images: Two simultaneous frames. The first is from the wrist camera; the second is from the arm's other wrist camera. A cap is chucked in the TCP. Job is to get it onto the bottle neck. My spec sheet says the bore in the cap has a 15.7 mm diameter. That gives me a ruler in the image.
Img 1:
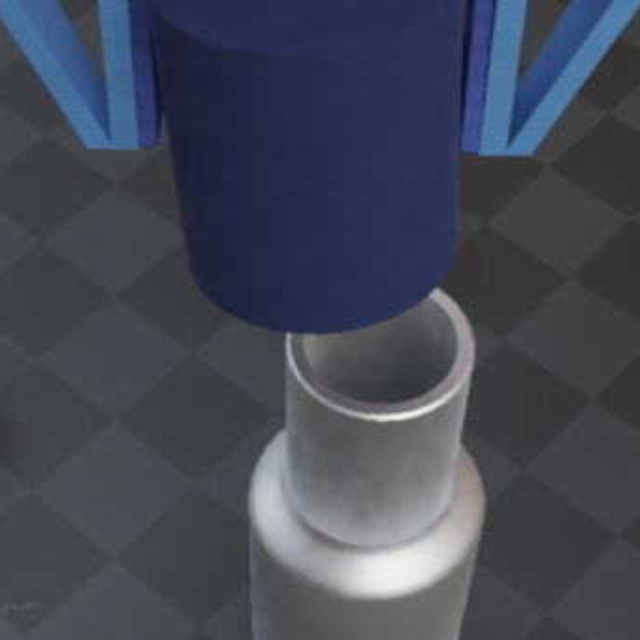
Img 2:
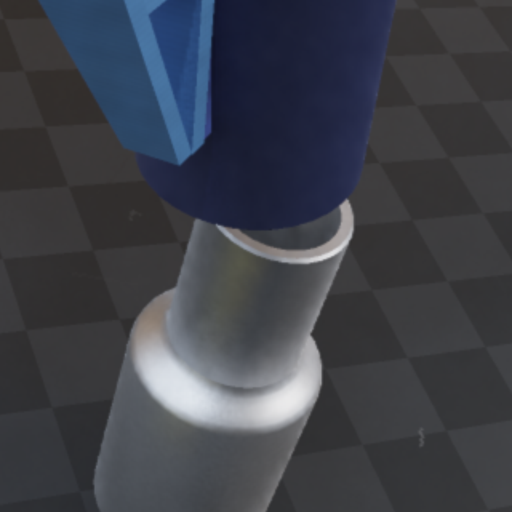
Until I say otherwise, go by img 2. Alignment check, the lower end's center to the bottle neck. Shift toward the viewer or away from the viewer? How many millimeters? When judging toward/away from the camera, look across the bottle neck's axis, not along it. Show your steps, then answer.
Img 2: lower end at [248, 153], bottle neck at [280, 204]
Img 1: lower end at [321, 243], bottle neck at [380, 341]
Let g be the gap along the axis, d the offset away from img 2's camera, and s the offset to the right in img 2
s ≈ -4.2 mm
In img 2 it looks 3.3 mm out along the axis: 0.76 g + 0.65 d + 0.01 s = 3.3
In img 1 it looks -5.0 mm across the axis (right is positive): 0.94 d + 0.35 s = -5.0
Solving: g = 7.6 mm, d = -3.8 mm
Final answer: 3.8 mm away
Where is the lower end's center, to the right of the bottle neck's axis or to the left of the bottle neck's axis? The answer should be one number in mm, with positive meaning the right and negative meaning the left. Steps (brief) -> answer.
Lower end at [248, 153], bottle neck at [280, 204]
Gap along the axis ≈ 7.6 mm
Pushed straight on, it lands at [229, 215]
Its miss has a component of 45.2 px to the left
Scale that way ≈ 10.82 px/mm
Offset = 45.2 / 10.82 = 4.2 mm
Final answer: -4.2
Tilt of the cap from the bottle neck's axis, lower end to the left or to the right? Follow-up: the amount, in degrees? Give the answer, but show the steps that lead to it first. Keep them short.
Lower end at [248, 153]
10 mm back along its center line: [259, 57]
If it were straight, that would be at [278, 59]
The difference has a component of 18.5 px to the left
At about 12.36 px/mm, that's 18.5 / 12.36 = 1.5 mm
Its top leans asin(1.5 / 10) = 9° that way, so its lower end points to the right
Final answer: 9° right
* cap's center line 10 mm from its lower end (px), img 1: [314, 129]
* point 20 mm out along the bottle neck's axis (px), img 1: [397, 149]
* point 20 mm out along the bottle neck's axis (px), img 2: [343, 26]
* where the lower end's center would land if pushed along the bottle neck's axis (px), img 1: [319, 309]
